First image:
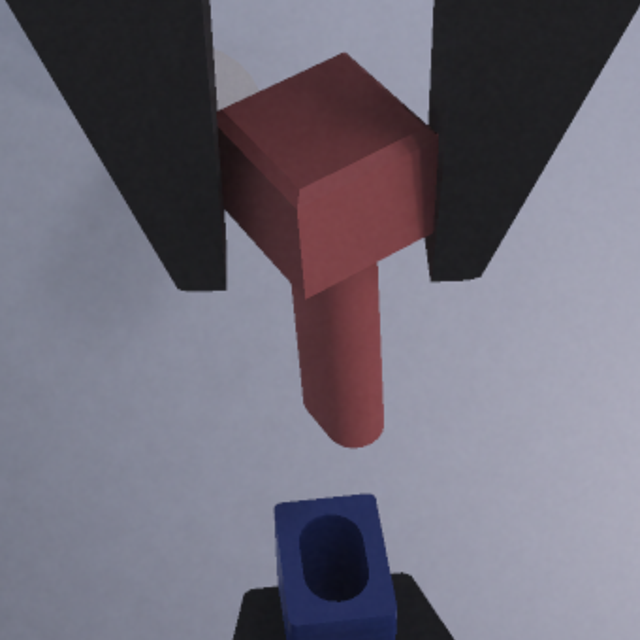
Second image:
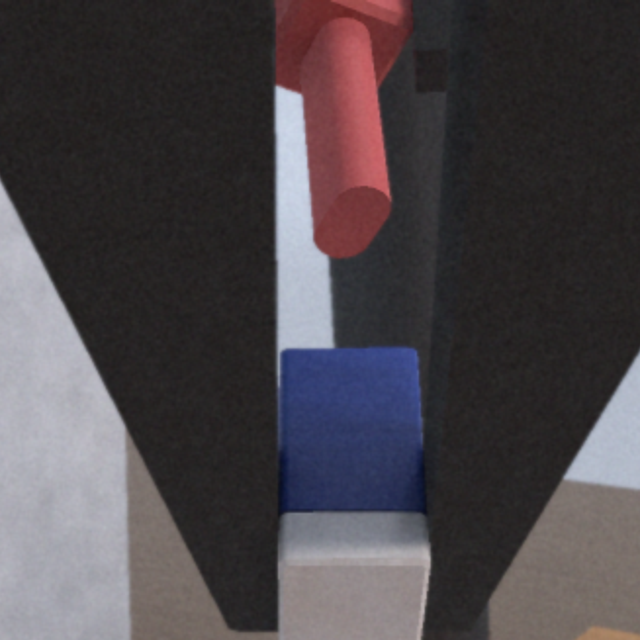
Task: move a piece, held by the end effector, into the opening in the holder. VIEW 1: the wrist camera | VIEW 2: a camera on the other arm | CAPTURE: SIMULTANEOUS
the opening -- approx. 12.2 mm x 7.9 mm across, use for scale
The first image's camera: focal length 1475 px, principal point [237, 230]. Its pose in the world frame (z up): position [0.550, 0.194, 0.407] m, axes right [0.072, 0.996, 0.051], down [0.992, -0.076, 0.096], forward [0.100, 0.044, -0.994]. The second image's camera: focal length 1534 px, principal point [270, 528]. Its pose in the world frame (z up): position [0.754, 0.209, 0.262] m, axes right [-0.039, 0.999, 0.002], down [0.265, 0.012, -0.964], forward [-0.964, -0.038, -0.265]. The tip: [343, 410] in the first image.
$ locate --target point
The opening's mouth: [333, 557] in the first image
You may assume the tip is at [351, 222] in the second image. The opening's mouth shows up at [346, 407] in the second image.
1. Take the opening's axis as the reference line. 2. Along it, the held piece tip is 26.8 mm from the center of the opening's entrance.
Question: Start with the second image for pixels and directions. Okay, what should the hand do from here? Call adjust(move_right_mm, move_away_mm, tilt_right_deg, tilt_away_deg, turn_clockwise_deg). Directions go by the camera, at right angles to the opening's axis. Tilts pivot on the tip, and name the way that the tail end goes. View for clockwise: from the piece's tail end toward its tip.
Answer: adjust(-1.1, -1.2, 3, 0, 26)
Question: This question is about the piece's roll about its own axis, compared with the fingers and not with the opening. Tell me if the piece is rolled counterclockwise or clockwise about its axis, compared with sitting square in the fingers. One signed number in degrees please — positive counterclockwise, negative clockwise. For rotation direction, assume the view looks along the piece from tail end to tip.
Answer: +30
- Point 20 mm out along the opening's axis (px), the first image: [333, 457]
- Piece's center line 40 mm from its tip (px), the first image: [323, 134]
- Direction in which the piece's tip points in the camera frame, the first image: [0.10, 0.70, 0.71]
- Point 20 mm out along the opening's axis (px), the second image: [342, 260]
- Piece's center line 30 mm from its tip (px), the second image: [333, 47]
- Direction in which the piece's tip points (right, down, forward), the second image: [0.04, 0.81, -0.58]
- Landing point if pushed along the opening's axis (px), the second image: [358, 414]
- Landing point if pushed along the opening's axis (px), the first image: [342, 548]
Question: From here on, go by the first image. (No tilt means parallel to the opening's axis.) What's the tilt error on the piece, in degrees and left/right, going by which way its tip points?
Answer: 3° right
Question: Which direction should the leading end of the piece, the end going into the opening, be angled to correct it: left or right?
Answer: left
